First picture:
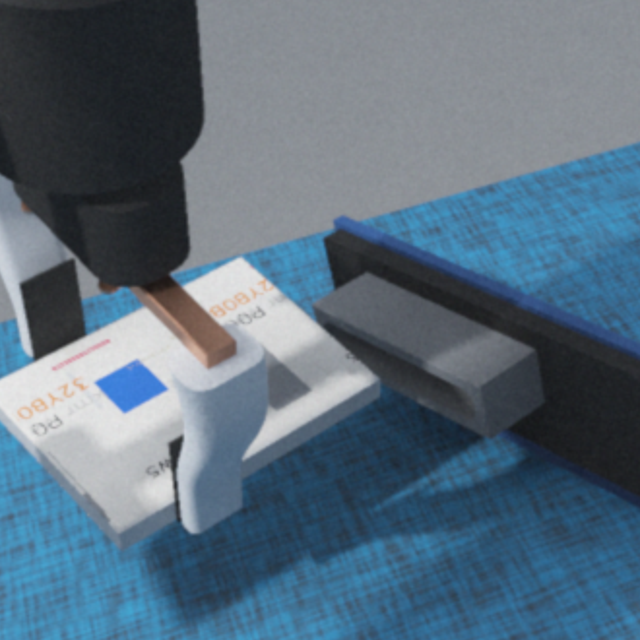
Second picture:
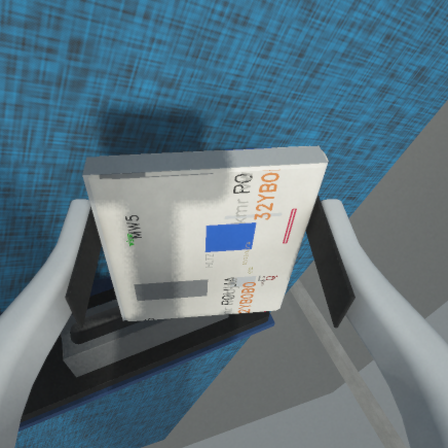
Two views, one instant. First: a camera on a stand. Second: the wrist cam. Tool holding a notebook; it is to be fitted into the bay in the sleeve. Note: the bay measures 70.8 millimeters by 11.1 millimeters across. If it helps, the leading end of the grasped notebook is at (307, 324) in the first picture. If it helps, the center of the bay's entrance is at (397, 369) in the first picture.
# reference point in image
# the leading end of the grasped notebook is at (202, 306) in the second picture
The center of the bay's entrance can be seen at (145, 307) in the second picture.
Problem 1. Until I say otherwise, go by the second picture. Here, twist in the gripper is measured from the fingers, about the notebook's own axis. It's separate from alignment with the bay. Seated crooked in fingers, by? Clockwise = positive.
-4°
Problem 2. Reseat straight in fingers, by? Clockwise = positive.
+4°
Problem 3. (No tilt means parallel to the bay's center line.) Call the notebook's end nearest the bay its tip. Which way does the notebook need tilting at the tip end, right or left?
Right
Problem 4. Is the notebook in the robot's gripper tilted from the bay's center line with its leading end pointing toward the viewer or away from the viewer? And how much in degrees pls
toward, 1°
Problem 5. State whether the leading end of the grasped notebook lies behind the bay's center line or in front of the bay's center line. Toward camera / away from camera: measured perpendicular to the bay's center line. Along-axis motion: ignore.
in front
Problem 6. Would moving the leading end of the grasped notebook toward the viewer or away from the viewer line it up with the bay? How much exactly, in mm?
away, 10.8 mm
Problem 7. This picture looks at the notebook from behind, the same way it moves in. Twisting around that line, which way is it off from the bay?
Clockwise.
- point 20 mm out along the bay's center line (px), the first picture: (345, 402)
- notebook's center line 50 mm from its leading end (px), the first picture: (163, 403)
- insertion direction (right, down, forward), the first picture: [0.66, -0.45, 0.60]
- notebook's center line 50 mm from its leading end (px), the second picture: (205, 236)
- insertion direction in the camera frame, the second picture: [0.04, 0.74, 0.67]
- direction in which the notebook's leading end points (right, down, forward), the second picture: [0.00, 0.76, 0.65]
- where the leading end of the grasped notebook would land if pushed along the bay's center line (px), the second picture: (203, 318)
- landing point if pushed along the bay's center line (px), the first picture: (338, 306)
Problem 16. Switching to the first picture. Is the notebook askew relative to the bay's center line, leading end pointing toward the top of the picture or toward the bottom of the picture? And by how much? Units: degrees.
down, 1°
